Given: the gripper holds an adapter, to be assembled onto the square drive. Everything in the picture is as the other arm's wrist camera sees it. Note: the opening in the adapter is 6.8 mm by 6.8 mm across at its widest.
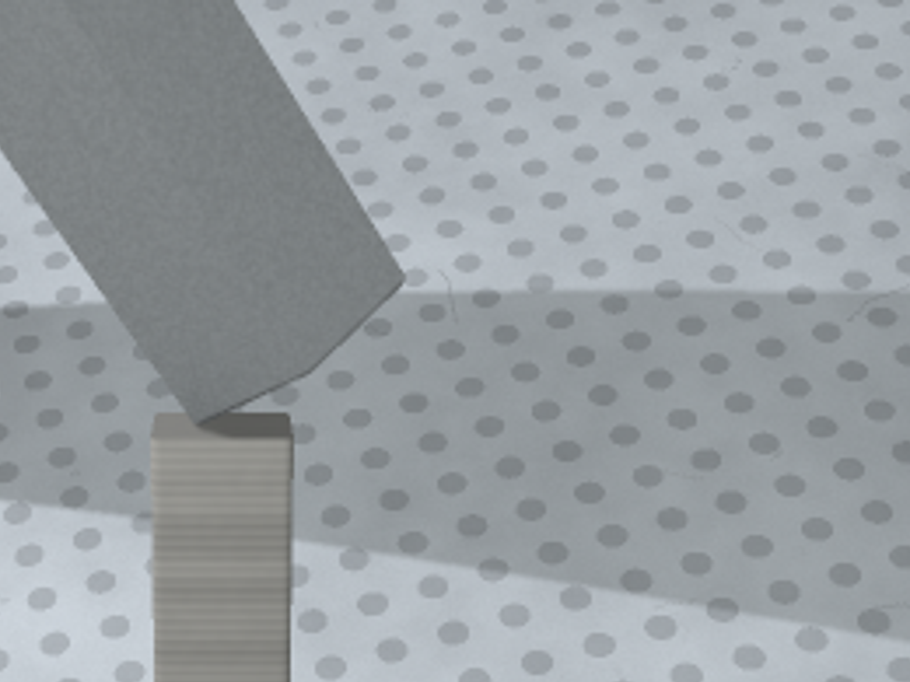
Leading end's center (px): (292, 338)
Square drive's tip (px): (222, 425)
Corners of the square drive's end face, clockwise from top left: (154, 413), (289, 413), (294, 439), (150, 439)
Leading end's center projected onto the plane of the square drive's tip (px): (291, 414)
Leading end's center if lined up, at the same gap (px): (222, 347)
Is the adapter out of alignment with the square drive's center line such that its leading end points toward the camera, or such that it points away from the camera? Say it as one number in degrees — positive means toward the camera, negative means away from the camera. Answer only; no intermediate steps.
-10
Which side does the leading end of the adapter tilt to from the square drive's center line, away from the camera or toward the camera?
Away
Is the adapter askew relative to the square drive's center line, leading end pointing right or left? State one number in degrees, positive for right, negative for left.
34
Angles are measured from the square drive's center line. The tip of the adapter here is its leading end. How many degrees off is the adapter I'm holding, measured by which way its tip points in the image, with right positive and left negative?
34°
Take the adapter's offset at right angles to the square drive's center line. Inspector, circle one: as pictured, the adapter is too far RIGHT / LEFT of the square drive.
Right
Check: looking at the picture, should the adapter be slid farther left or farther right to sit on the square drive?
Farther left
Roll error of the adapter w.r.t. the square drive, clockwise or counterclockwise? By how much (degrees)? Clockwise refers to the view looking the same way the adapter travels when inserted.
Counterclockwise, 4 degrees
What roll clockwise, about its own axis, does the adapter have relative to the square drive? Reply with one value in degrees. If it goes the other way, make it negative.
-4
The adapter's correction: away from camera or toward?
Toward the camera.
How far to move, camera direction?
2.8 mm toward the camera.
